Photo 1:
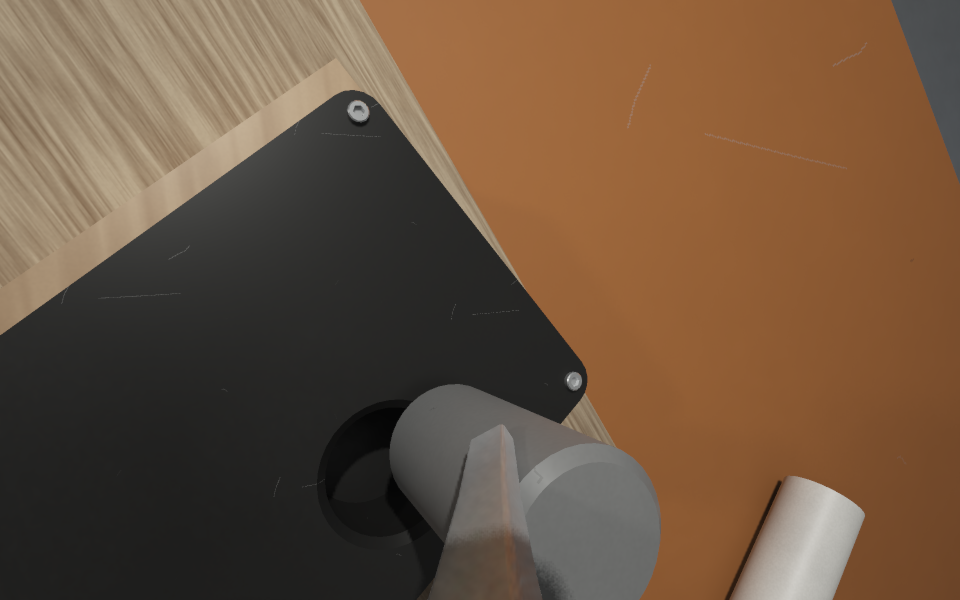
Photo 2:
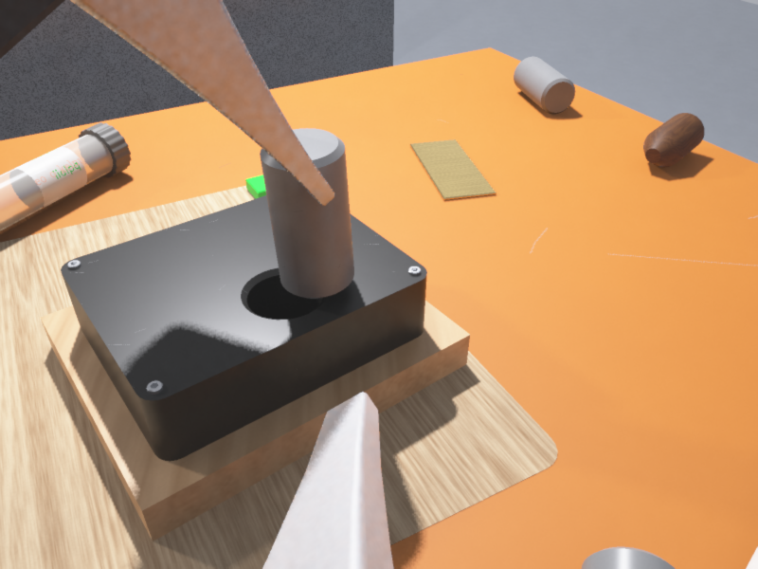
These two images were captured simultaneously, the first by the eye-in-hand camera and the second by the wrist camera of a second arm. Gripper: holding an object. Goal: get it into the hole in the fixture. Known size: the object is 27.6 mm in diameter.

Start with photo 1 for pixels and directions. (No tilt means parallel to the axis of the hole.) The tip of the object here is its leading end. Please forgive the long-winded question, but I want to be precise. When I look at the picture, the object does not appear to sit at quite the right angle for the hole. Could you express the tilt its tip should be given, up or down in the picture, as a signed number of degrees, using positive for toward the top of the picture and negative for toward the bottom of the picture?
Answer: -2°

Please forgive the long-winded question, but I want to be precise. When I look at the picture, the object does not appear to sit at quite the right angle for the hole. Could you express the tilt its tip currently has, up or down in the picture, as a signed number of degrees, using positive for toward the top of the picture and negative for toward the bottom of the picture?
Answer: +2°

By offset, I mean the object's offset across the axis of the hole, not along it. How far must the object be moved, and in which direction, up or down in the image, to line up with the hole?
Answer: 5.7 mm down

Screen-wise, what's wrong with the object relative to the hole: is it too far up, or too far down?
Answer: It's too far up on the screen.

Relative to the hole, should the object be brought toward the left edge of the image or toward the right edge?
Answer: It should be brought toward the left edge.

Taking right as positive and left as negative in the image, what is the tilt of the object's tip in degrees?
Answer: 2°

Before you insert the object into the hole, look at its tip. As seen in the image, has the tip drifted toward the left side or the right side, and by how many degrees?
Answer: The right side, 2 degrees

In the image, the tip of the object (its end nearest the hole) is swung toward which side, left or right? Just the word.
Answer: right
